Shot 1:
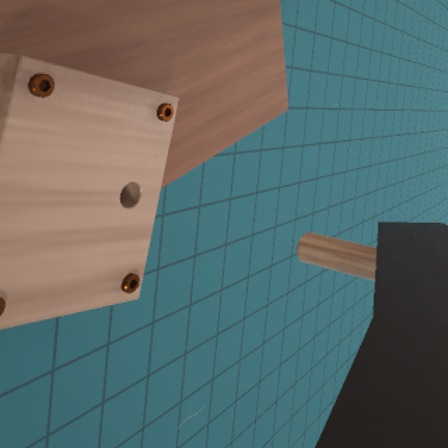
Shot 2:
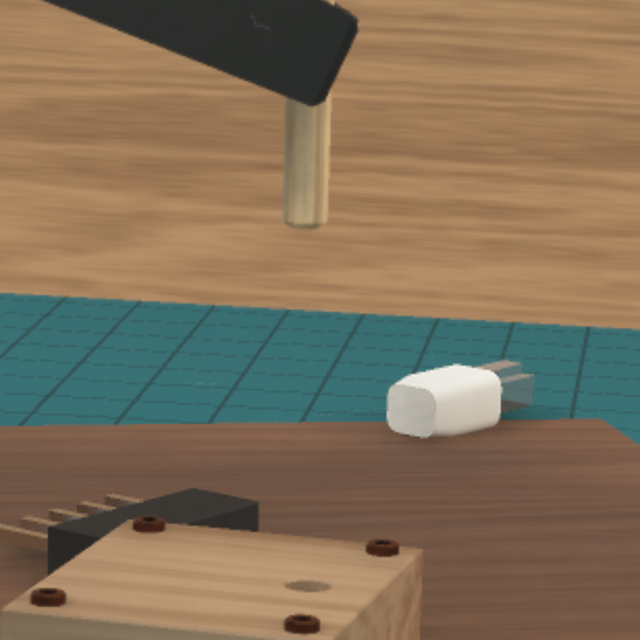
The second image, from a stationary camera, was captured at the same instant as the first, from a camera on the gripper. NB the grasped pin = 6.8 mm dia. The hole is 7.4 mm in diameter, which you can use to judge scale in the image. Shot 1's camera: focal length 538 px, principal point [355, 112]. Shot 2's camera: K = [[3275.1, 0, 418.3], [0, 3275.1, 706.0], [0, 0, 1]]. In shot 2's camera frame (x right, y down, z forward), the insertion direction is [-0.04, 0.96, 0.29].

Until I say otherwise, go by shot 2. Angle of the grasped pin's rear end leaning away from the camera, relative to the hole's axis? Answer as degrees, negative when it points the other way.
-0.2

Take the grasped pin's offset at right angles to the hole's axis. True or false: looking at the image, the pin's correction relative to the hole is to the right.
True
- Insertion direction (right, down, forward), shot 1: [-0.91, -0.12, 0.40]
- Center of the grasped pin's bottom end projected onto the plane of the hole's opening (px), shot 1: [124, 202]
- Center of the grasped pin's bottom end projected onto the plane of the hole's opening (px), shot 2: [292, 587]
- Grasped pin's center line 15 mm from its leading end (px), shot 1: [360, 260]
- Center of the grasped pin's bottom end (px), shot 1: [301, 245]
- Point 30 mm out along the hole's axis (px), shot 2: [314, 394]

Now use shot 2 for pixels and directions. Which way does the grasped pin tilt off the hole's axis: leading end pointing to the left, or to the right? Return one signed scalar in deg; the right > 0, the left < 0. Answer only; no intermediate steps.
0.2
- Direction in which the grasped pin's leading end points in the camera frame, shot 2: [-0.04, 0.95, 0.29]
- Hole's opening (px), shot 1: [131, 195]
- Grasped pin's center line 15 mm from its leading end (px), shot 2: [307, 126]
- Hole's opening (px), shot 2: [308, 585]
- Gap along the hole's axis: 0.0557 m

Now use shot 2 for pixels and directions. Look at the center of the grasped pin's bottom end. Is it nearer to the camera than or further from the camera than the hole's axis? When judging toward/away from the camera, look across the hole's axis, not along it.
Nearer

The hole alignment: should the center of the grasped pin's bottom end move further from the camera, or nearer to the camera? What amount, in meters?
Further, 0.0014 m
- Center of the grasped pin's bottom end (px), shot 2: [304, 227]
